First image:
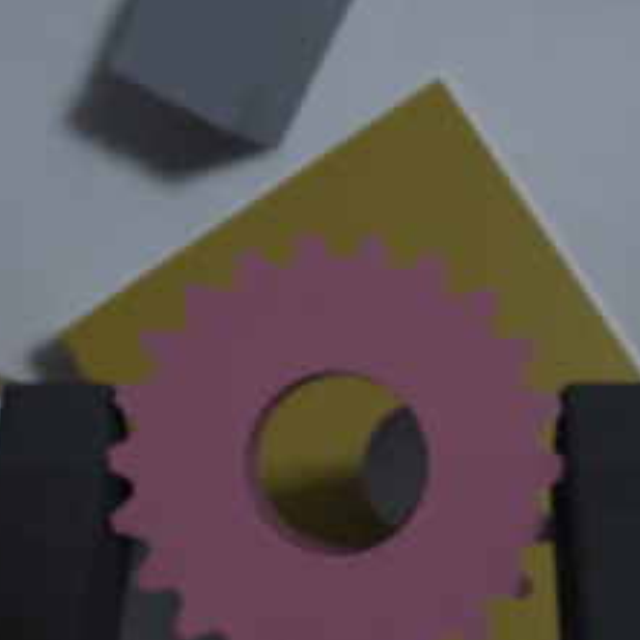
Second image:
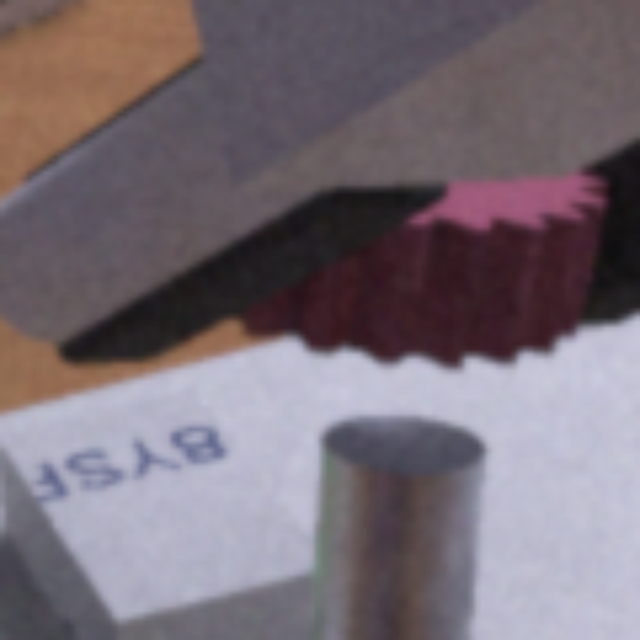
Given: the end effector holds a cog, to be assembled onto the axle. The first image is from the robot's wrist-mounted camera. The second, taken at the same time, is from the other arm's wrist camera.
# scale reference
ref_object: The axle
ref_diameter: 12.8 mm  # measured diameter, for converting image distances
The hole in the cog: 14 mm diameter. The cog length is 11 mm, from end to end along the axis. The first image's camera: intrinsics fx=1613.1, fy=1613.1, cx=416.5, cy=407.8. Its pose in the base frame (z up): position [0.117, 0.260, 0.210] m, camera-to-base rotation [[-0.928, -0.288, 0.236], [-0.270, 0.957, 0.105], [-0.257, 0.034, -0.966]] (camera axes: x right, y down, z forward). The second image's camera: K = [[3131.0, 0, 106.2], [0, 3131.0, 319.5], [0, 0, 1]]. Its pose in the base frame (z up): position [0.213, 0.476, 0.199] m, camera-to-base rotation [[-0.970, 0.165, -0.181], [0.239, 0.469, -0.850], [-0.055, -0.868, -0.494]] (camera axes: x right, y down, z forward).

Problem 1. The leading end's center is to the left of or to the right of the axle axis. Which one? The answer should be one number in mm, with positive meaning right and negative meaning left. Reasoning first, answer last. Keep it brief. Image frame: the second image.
Leading end at (348, 280), axle at (403, 443)
Gap along the axis ≈ 14.1 mm
Pushed straight on, it lands at (337, 456)
Its miss has a component of 65.6 px left
Scale that way ≈ 13.06 px/mm
Offset = 65.6 / 13.06 = 5.0 mm
=> -5.0

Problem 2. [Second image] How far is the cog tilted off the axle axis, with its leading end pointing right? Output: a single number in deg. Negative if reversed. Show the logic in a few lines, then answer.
Leading end at (348, 280)
10 mm back along its center line: (371, 154)
If it were straight, that would be at (356, 151)
The difference has a component of 15.1 px right
At about 13.58 px/mm, that's 15.1 / 13.58 = 1.1 mm
Its tail end leans asin(1.1 / 10) = 6° that way, so its leading end points left
=> -6

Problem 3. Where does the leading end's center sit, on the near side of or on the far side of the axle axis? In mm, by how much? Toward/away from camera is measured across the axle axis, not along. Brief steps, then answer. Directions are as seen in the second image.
Leading end at (348, 280), axle at (403, 443)
Gap along the axis ≈ 14.1 mm
Pushed straight on, it lands at (337, 456)
Its miss has a component of 17.6 px to the near side
Scale that way ≈ 4.61 px/mm
Offset = 17.6 / 4.61 = 3.8 mm
=> near side, 3.8 mm
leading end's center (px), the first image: (343, 460)
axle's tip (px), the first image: (432, 468)
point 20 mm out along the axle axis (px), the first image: (413, 455)
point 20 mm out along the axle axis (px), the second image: (421, 195)
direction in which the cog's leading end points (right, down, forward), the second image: [-0.15, 0.93, 0.34]
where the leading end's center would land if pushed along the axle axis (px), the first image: (363, 468)
